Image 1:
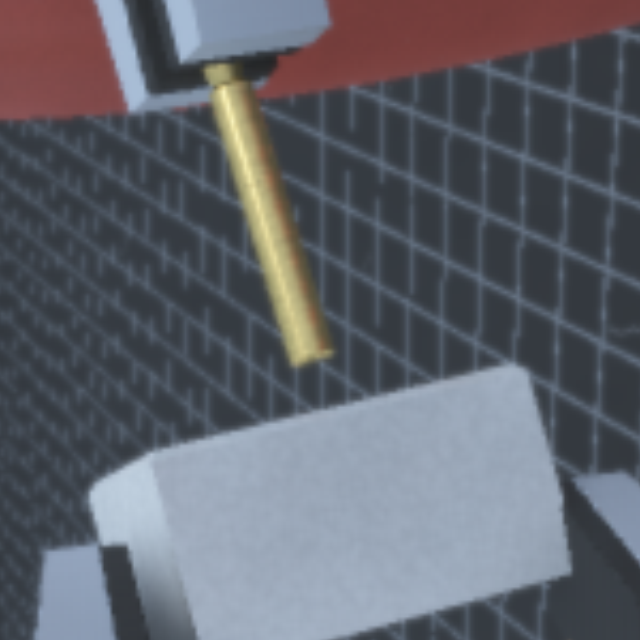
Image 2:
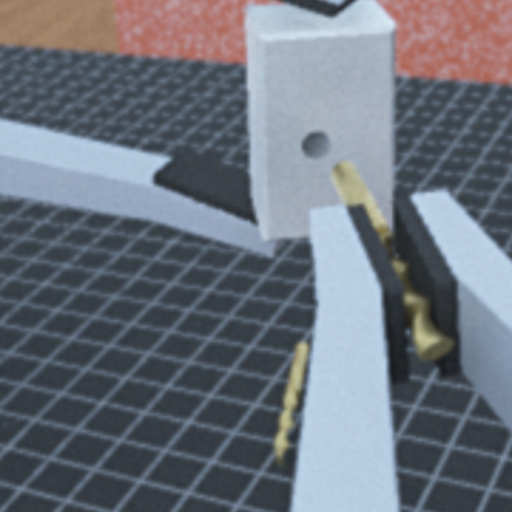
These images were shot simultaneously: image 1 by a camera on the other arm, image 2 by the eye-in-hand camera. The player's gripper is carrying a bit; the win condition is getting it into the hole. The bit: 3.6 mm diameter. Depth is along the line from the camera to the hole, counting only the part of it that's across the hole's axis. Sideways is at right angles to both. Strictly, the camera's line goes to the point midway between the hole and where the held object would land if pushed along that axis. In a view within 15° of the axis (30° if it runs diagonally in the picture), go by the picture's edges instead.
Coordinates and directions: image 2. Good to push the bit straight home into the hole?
Not yet. Shift the bit 1.7 mm to the left and 3.4 mm toward the viewer. Then slide it straight in.
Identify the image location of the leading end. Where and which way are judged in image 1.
x=313, y=360
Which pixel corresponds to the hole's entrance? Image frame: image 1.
x=313, y=419
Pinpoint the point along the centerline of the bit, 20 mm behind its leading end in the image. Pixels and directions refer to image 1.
x=239, y=116
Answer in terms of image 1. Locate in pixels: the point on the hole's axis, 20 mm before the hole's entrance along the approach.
x=244, y=166
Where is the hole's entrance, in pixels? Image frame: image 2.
x=316, y=145
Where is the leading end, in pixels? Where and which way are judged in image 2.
x=343, y=173
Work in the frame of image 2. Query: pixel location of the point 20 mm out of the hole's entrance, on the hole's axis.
x=342, y=202
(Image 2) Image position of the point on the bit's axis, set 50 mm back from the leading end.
x=436, y=348
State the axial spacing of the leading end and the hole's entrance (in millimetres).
4.6 mm
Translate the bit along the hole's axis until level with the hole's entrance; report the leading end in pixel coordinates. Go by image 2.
x=337, y=160
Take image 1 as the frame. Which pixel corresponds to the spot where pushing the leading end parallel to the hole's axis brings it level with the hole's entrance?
x=329, y=418
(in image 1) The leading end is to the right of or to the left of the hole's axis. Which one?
Right
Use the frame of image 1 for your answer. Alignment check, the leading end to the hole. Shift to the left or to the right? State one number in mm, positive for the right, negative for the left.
-1.2
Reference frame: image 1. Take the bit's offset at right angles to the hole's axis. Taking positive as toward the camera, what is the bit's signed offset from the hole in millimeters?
-3.6 mm
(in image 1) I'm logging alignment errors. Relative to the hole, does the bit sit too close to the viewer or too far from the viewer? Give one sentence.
It sits too far from the viewer.
